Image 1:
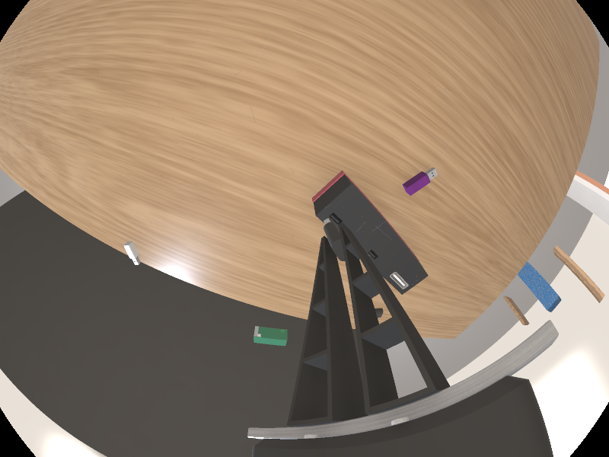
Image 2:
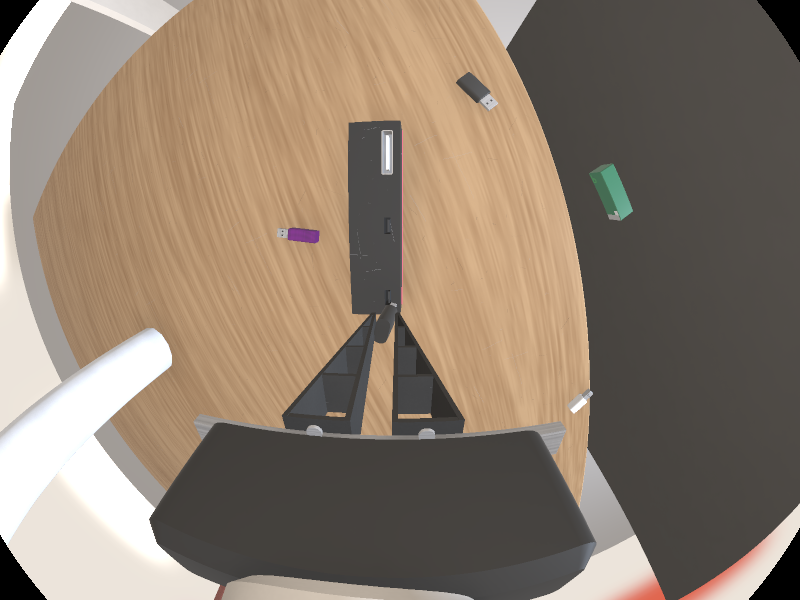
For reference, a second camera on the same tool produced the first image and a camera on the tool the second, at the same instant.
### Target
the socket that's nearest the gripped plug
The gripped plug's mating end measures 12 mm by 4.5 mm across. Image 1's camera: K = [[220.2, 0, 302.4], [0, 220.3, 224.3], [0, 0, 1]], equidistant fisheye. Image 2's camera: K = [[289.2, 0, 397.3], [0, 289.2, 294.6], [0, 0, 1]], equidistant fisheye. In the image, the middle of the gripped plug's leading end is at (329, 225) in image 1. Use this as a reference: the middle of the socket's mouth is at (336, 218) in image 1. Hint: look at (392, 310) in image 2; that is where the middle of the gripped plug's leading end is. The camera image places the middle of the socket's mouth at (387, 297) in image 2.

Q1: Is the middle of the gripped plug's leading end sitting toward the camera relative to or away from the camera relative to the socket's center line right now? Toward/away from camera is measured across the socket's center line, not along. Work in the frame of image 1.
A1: Toward
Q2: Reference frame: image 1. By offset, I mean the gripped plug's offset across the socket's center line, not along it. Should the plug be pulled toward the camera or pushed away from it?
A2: pushed
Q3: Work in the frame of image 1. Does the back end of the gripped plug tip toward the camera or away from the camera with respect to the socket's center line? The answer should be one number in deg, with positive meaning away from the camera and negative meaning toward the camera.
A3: -3
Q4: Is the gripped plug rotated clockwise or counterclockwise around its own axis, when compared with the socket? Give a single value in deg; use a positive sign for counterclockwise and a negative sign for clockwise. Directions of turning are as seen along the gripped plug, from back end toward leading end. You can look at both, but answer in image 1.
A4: -14
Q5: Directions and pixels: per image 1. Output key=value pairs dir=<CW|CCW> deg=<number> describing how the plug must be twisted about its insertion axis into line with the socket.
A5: dir=CCW deg=14
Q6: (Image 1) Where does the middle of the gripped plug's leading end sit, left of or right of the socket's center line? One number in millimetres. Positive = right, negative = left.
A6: -6.6
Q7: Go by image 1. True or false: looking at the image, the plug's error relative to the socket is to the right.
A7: False
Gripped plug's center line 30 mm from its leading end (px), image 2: (384, 326)
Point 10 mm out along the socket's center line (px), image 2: (386, 301)
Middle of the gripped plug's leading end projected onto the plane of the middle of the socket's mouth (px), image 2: (393, 305)
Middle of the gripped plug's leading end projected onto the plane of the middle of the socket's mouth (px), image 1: (327, 217)
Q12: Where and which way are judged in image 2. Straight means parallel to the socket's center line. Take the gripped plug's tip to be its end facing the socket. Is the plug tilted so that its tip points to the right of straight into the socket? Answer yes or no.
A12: yes
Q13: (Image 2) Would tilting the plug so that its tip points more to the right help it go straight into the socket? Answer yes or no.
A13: no
